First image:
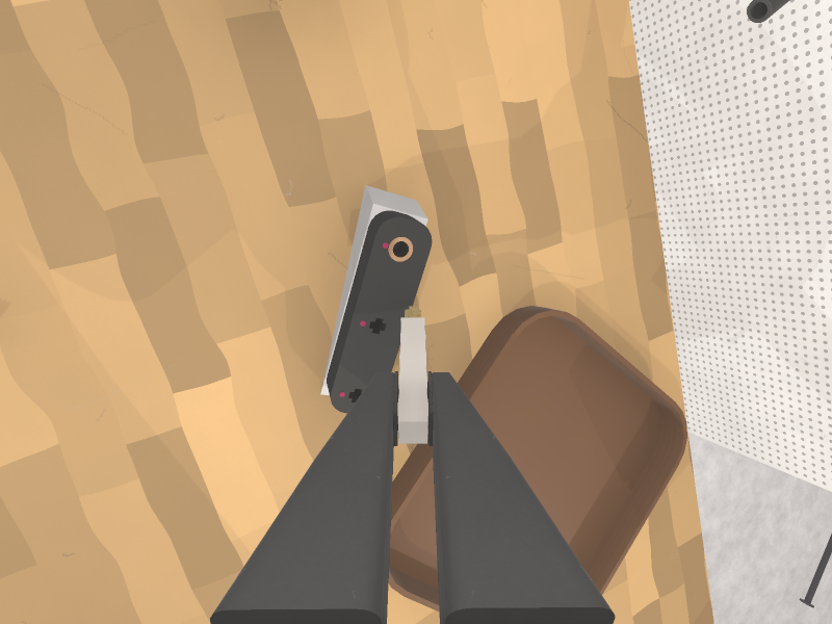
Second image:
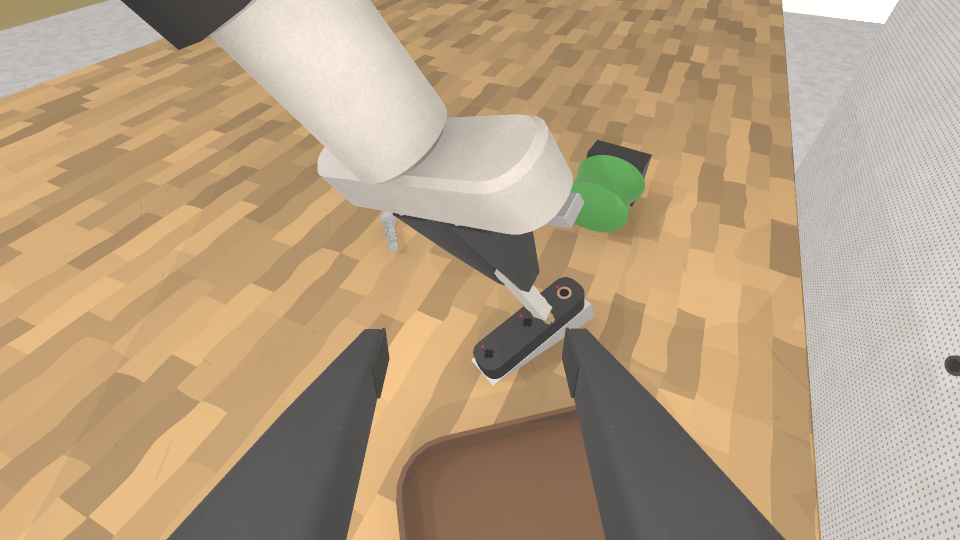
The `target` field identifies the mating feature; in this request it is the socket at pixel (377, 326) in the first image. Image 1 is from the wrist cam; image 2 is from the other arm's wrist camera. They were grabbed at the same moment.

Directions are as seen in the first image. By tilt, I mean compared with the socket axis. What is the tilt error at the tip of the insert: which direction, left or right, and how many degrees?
Right, 16°
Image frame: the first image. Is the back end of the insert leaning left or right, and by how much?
Left, 16°
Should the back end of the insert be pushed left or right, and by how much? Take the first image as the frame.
Right, 16°
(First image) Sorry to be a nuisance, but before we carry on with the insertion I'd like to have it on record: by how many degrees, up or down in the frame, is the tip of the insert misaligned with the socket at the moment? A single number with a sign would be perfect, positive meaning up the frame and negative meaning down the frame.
+10°
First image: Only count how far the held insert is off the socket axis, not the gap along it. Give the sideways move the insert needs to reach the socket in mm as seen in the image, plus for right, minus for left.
-12 mm
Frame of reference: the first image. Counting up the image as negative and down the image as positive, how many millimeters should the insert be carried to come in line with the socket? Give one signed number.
+6 mm
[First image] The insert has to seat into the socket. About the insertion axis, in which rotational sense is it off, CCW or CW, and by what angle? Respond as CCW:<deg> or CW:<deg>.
CCW:19
